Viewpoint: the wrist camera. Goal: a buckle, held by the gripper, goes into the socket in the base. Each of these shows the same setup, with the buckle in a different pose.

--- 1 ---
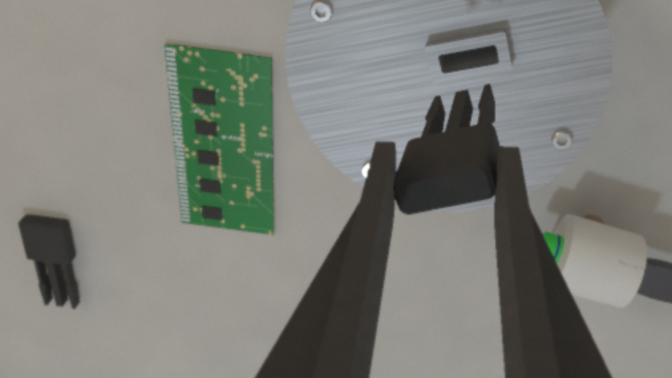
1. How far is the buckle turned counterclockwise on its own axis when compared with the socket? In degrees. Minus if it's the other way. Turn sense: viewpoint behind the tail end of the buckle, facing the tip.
4
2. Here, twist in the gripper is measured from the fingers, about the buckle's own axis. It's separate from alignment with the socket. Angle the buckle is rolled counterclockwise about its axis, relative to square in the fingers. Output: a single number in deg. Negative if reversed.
18
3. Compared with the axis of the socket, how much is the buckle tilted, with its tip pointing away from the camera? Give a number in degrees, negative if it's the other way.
3
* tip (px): x=464, y=99
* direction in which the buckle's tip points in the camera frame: [0.12, -0.50, 0.86]

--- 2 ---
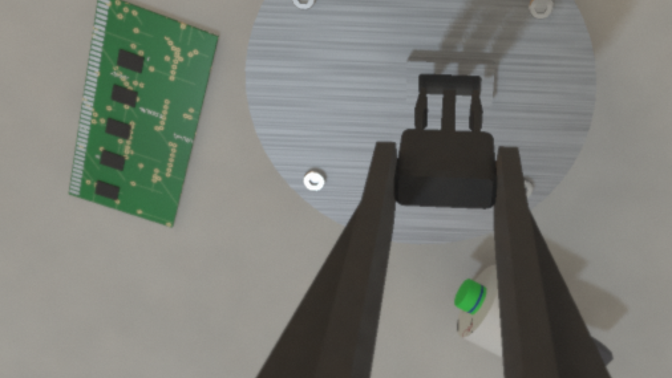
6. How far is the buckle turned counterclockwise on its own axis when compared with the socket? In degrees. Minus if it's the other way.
0
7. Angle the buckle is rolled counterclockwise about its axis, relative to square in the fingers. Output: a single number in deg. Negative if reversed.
0
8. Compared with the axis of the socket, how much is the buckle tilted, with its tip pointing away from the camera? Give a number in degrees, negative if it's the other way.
0
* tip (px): x=449, y=98
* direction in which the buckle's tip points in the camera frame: [0.03, -0.50, 0.87]

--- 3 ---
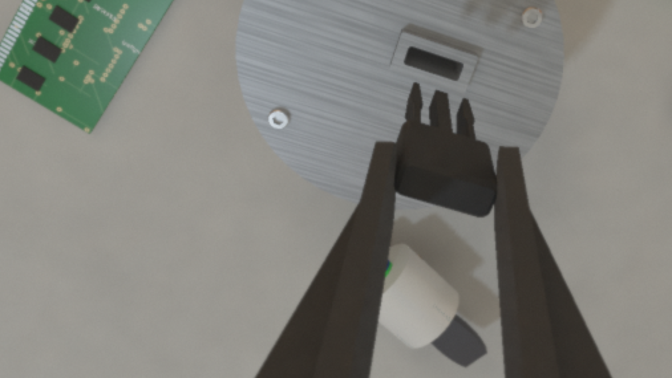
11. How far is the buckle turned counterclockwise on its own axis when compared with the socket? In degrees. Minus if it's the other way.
0
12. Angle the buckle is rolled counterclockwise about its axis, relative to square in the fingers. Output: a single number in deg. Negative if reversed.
-17
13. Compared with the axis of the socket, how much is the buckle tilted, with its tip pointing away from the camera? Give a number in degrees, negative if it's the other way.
0
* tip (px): x=438, y=100
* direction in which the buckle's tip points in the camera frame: [-0.04, -0.49, 0.87]

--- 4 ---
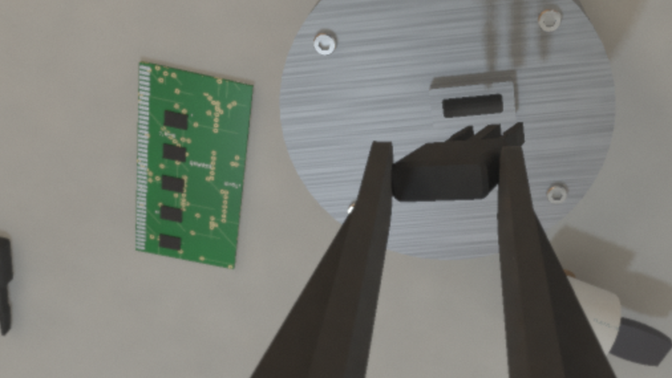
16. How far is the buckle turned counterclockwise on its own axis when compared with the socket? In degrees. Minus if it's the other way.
3
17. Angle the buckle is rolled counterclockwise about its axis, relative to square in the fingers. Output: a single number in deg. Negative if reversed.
10
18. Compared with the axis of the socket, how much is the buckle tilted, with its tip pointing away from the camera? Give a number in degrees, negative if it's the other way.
14
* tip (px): x=495, y=134
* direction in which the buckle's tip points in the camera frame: [0.31, -0.28, 0.91]

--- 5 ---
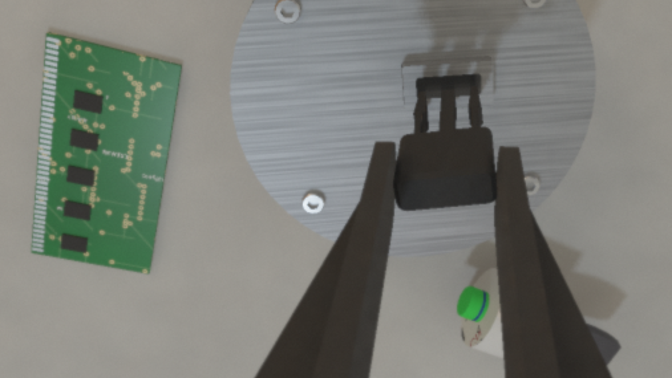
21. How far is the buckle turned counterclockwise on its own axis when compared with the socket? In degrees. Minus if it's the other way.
5
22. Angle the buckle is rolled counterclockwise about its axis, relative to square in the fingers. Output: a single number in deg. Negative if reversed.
9
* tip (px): x=449, y=98
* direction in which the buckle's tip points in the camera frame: [0.03, -0.50, 0.87]

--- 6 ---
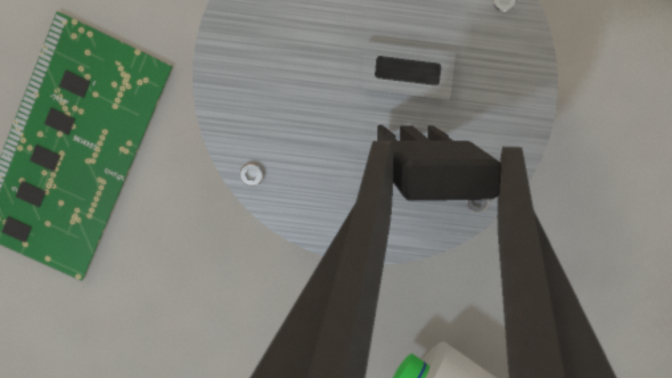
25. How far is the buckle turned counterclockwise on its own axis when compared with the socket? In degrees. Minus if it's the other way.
5
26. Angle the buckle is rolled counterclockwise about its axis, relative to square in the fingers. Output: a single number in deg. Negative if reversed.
0
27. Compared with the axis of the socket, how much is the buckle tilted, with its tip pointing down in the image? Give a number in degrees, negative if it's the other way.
-5
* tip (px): x=405, y=135
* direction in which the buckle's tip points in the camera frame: [-0.24, -0.27, 0.93]

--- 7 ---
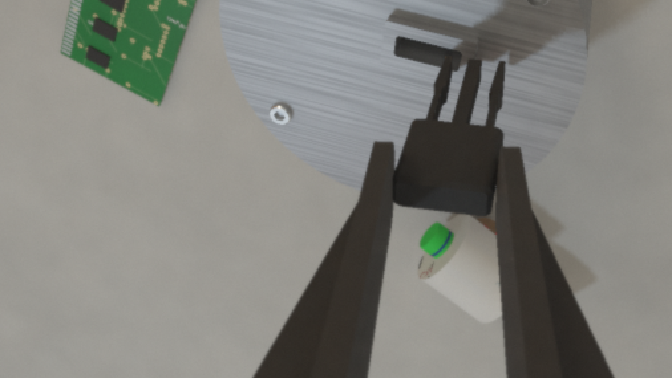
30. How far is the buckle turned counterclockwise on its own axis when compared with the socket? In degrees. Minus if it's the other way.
9
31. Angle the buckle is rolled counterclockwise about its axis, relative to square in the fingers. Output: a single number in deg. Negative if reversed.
1
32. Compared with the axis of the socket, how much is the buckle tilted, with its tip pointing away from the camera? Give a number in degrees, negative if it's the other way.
-2
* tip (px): x=475, y=67
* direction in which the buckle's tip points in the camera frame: [0.17, -0.67, 0.72]

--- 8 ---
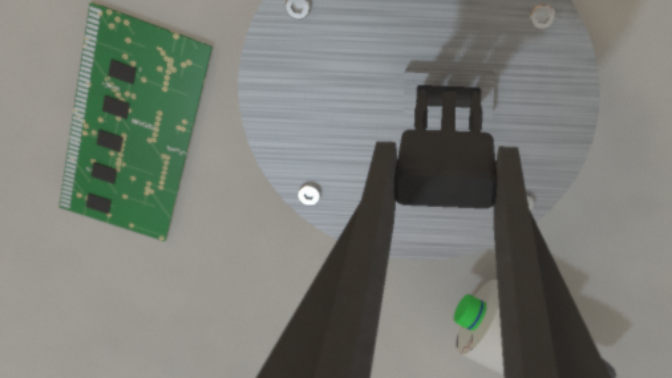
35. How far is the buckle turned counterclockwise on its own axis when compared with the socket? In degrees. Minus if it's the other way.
0
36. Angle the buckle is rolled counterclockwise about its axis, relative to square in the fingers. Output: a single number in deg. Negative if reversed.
0
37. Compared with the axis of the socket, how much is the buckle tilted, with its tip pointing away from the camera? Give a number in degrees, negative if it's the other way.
0
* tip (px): x=449, y=100
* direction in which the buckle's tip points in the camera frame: [0.03, -0.49, 0.87]
